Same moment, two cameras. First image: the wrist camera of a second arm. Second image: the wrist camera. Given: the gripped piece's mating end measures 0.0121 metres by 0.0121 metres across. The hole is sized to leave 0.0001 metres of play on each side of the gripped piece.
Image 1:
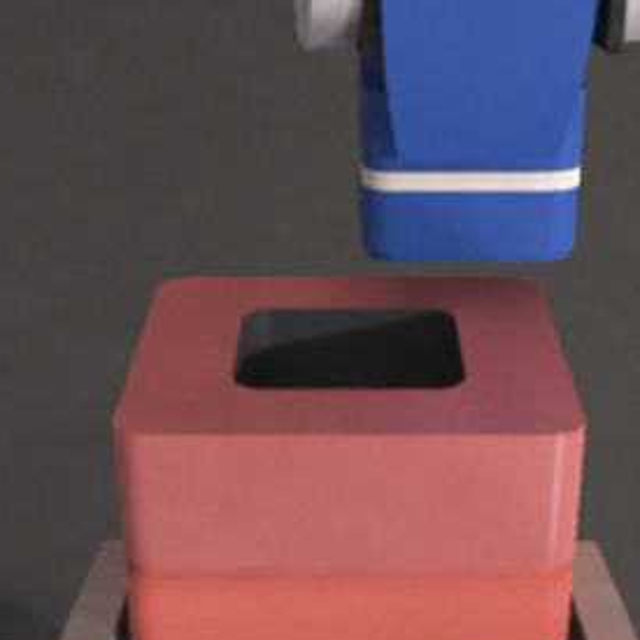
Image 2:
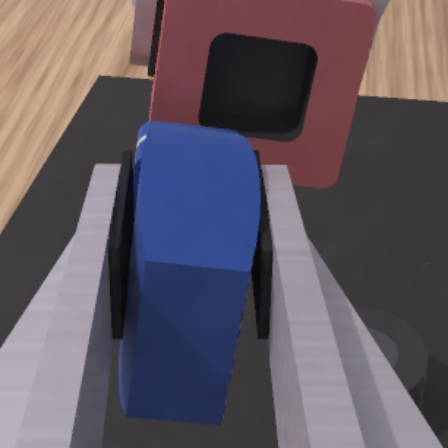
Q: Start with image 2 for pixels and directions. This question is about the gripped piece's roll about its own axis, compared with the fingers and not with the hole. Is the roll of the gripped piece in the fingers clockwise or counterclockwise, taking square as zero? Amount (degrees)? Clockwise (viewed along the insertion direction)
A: clockwise, 7°
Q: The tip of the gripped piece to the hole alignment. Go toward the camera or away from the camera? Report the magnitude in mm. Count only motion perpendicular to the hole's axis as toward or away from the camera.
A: toward, 8.1 mm
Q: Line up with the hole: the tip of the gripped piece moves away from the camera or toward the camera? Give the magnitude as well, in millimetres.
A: toward, 8.1 mm
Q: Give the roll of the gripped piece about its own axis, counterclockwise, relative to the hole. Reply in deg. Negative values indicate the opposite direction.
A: 1
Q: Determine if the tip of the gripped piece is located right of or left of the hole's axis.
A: left
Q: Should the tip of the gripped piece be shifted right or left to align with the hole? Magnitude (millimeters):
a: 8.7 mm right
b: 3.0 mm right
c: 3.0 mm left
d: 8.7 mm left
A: a
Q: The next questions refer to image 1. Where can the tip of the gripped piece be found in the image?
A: (461, 231)
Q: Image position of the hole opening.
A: (349, 346)
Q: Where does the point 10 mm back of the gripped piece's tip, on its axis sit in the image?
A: (467, 57)
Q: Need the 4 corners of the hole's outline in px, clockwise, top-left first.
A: (244, 307), (453, 307), (468, 390), (229, 390)
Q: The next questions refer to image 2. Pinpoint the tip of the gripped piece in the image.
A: (187, 170)
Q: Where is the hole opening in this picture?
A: (257, 89)
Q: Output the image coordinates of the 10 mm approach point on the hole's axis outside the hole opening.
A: (263, 124)
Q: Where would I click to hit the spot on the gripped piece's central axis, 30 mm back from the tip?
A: (185, 327)
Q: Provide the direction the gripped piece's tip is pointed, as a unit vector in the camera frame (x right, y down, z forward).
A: [-0.01, -0.46, 0.89]
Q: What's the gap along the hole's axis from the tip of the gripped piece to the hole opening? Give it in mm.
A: 3.5 mm
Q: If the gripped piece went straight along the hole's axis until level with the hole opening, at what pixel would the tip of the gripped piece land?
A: (187, 157)
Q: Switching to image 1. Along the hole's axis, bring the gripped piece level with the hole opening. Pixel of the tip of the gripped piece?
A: (459, 287)
